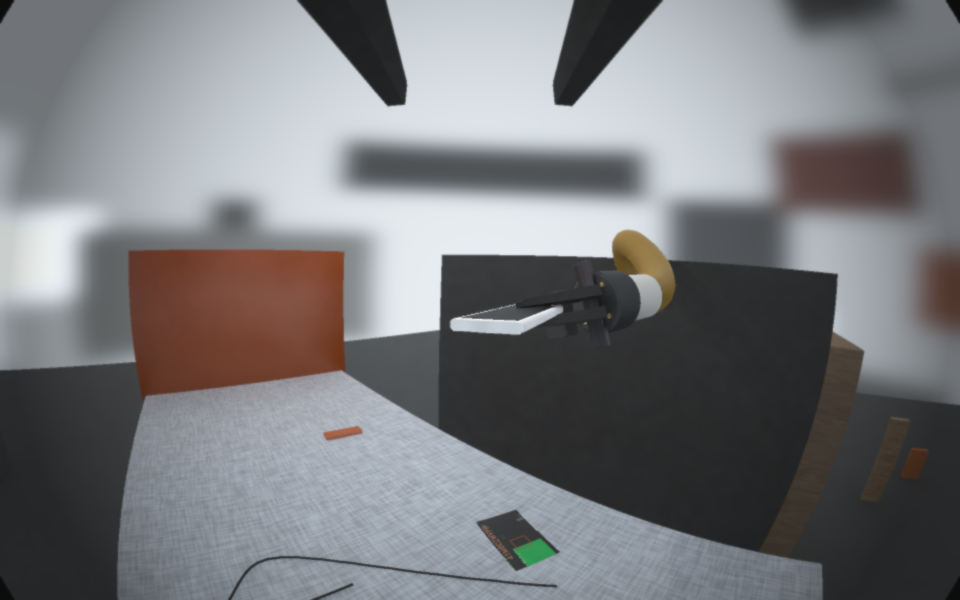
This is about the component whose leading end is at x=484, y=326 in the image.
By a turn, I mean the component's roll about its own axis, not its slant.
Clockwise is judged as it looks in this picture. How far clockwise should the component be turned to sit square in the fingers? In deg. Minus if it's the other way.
-15

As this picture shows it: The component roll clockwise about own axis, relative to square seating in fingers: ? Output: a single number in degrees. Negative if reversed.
15

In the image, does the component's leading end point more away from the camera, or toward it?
Toward
